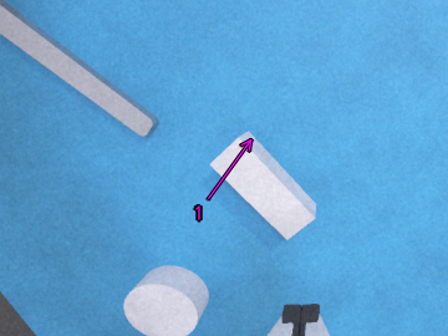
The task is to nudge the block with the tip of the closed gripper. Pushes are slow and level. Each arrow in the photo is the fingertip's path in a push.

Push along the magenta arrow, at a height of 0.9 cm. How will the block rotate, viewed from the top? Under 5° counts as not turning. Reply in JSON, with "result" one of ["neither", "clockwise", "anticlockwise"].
{"result": "clockwise"}
